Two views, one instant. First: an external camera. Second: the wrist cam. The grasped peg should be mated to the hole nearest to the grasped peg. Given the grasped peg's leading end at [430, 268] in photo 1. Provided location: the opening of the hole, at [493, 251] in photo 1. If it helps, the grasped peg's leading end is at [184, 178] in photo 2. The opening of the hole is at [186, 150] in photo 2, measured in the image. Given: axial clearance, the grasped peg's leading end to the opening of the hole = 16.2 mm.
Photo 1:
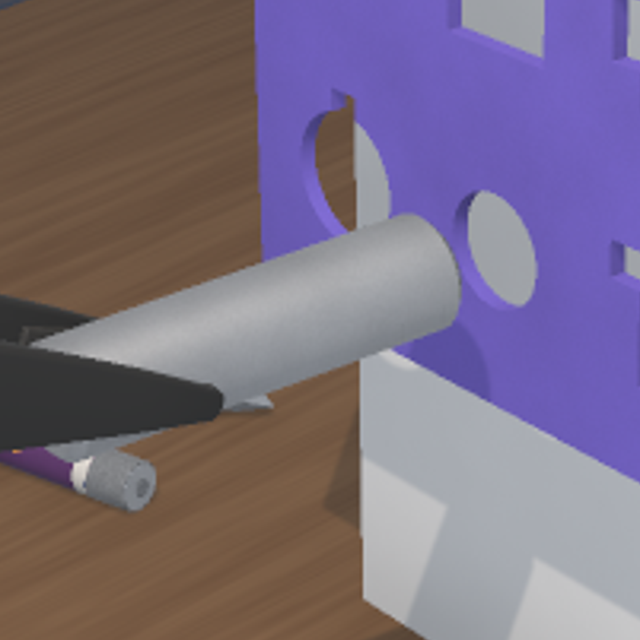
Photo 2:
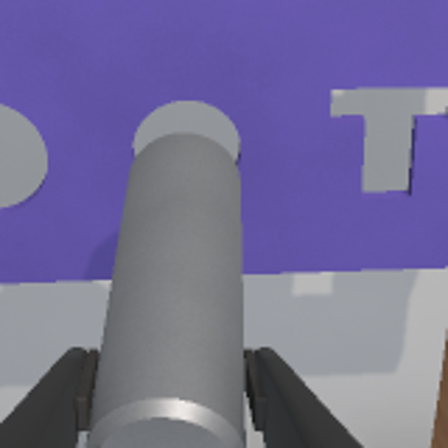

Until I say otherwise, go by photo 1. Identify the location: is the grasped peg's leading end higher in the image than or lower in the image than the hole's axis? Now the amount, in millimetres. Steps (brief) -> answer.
Tip at [430, 268], hole at [493, 251]
Gap along the axis ≈ 16.2 mm
Pushed straight in, it lands at [491, 247]
Its miss has a component of 4.1 px up in the image
Scale that way ≈ 4.79 px/mm
Offset = 4.1 / 4.79 = 0.9 mm
=> higher, 0.9 mm
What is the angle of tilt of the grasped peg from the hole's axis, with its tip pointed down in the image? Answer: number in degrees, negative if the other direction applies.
0
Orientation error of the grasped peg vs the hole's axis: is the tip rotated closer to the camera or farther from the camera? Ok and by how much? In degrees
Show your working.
If it were straight, the grasped peg would be seen about 55° from end-on
It's seen about 59° from end-on
Its tail end leans 59 - 55 = 4° farther from the camera, so its tip points closer to the camera
=> closer, 4°
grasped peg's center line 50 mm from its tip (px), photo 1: [226, 341]
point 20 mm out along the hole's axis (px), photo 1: [417, 277]
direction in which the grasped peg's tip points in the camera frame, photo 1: [0.89, -0.30, 0.34]
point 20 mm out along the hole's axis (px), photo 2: [188, 188]
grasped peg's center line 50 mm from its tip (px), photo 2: [175, 307]
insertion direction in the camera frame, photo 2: [0.00, -0.56, 0.83]
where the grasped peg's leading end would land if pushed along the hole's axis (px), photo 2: [183, 148]
